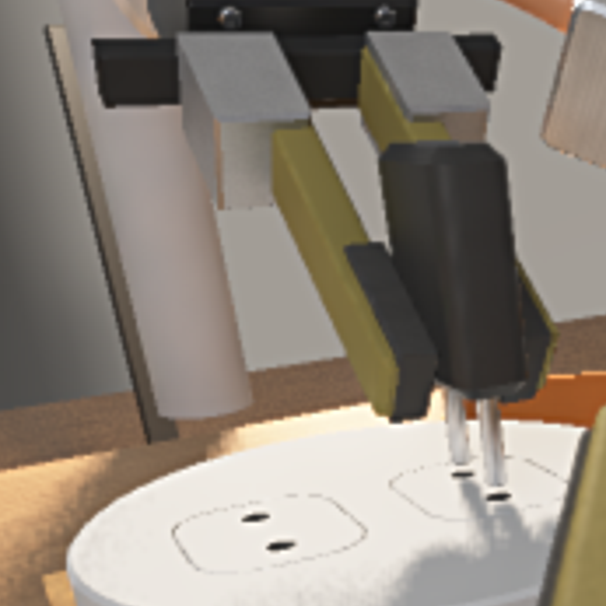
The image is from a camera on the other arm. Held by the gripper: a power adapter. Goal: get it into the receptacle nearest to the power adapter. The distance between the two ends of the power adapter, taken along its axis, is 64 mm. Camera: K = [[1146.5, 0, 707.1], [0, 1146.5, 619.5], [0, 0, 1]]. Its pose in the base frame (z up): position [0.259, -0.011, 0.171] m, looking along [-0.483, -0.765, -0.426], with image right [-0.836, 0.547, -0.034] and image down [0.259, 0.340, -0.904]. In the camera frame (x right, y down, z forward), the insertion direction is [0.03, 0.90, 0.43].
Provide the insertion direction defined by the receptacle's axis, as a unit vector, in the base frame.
[0.00, 0.00, -1.00]
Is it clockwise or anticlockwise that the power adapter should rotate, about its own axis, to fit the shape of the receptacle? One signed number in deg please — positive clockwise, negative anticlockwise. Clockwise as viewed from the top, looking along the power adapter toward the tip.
0
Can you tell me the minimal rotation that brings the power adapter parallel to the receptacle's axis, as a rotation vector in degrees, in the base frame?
[0, 0, 0]
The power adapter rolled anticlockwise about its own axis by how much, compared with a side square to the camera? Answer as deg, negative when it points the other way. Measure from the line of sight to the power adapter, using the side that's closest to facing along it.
21
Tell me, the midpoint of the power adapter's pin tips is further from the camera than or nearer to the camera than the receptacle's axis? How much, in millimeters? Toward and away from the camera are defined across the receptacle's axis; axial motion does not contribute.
Unclear from this view: somewhere between 6 mm nearer and 4 mm further. A closer look or another angle would help.
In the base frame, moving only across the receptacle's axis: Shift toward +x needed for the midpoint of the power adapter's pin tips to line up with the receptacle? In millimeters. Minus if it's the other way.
0
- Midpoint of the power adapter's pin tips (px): (478, 473)
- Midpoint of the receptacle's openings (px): (480, 485)
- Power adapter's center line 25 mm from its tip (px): (463, 353)
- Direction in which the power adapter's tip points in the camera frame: [0.03, 0.90, 0.43]
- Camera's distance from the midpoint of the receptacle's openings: 24.7 cm
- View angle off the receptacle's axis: 72°
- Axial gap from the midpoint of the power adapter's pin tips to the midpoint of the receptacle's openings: 3 mm
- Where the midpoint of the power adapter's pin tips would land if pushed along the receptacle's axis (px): (480, 485)
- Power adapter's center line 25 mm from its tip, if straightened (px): (463, 353)
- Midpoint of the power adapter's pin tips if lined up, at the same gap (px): (478, 473)
